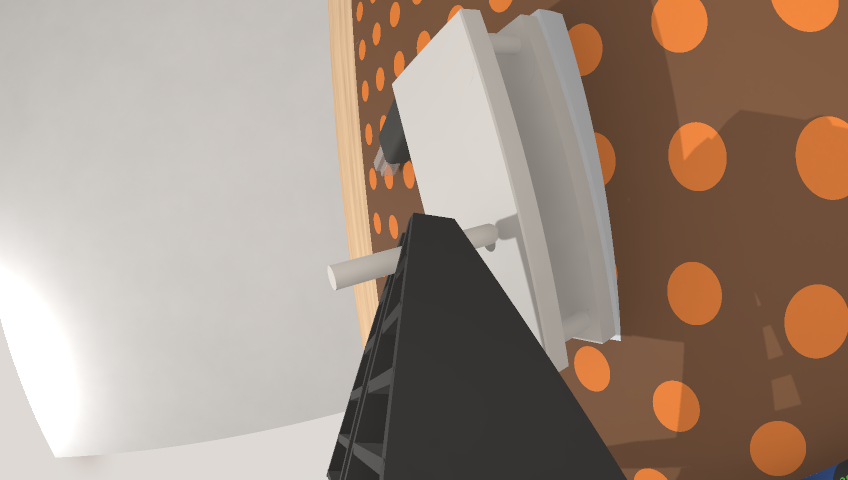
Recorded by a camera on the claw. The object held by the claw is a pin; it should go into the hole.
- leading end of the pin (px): (496, 231)
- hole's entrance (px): (488, 241)
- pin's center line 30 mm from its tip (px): (362, 269)
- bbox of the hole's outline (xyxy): [482, 230, 495, 251]
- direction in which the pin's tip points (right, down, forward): [0.85, -0.23, 0.47]
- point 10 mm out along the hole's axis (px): (450, 253)
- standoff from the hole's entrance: 0 mm
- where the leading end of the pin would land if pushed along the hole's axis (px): (496, 231)
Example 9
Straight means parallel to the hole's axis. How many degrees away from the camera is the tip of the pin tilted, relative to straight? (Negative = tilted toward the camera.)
4°
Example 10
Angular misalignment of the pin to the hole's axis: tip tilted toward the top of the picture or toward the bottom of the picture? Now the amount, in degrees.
down, 1 degree
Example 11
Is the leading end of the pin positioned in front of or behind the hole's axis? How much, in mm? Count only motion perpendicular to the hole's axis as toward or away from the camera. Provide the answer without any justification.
in front, 4 mm
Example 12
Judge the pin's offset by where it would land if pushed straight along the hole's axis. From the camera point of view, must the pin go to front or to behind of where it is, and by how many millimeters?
To behind, 4 mm
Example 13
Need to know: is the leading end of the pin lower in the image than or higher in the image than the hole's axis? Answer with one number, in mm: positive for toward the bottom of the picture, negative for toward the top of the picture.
-1
